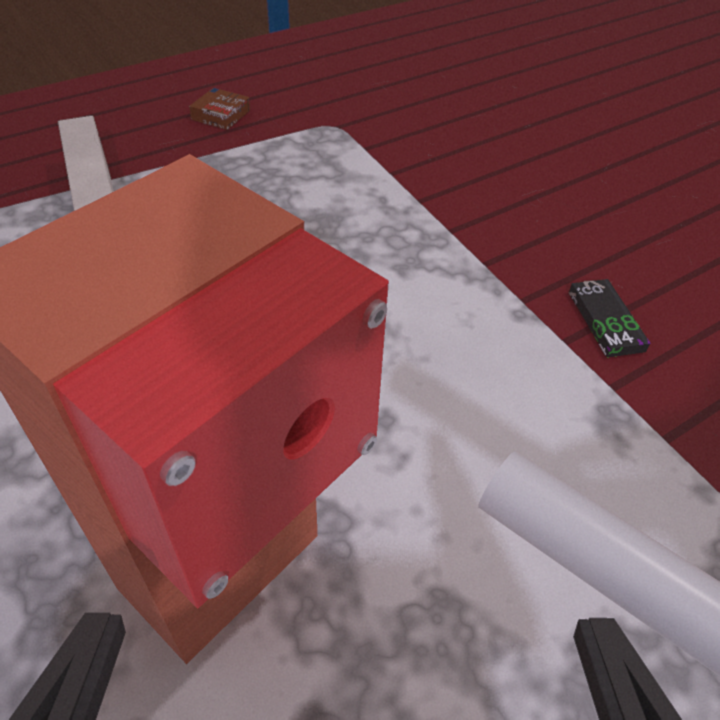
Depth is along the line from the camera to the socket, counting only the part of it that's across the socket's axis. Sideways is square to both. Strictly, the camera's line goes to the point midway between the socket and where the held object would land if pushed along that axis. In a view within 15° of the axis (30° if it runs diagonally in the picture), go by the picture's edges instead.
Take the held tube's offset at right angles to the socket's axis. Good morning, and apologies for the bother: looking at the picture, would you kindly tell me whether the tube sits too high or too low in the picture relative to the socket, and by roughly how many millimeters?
Too high, by 15.4 mm
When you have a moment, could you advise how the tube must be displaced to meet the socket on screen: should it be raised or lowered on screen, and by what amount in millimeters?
Lowered, 15.4 mm
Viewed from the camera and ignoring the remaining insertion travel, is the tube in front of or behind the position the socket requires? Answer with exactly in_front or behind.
behind
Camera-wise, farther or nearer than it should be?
Farther
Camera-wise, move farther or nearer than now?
Nearer
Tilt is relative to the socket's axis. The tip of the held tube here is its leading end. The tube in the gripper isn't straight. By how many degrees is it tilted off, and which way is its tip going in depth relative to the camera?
1.7°, tip toward the camera
